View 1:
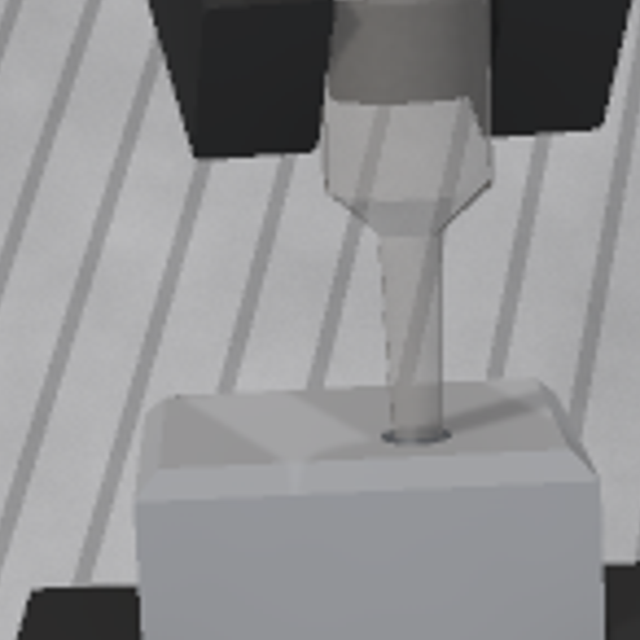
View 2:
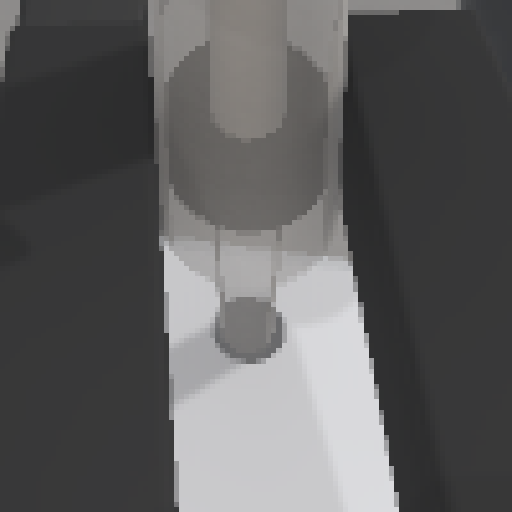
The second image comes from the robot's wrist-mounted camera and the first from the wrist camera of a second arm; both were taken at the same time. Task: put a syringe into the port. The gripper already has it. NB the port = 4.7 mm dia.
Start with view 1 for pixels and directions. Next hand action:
It's lined up and straight, so slide it straight in.
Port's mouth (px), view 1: (415, 435)
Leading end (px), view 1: (417, 432)
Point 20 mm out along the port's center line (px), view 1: (403, 136)
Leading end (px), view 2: (247, 330)
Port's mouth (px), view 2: (248, 329)
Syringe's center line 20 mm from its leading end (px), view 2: (247, 179)
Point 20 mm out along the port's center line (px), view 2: (251, 179)
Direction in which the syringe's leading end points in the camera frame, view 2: [0.10, 0.63, 0.77]
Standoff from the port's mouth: 0.2 mm
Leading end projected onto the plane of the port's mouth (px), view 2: (247, 331)
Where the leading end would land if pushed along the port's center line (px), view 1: (417, 435)
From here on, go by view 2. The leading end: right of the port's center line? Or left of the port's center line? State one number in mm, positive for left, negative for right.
0.1
